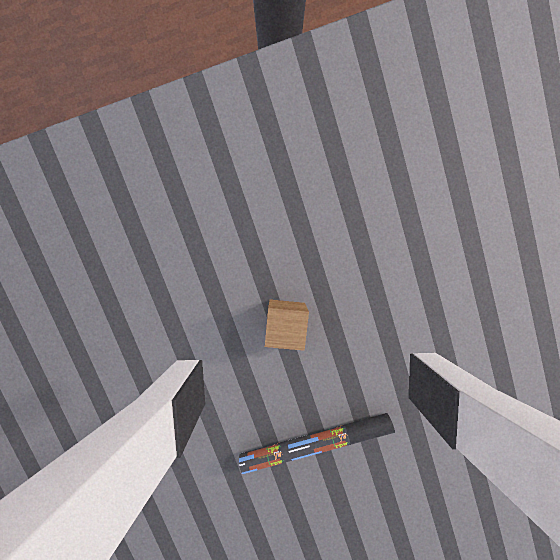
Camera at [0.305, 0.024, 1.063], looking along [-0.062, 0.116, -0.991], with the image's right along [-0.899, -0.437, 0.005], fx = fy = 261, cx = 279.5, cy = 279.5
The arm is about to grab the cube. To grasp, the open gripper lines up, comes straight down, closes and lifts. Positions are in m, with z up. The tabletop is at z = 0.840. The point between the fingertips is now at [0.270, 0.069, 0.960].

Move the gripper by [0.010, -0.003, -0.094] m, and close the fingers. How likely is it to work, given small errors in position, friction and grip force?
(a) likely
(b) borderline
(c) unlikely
a
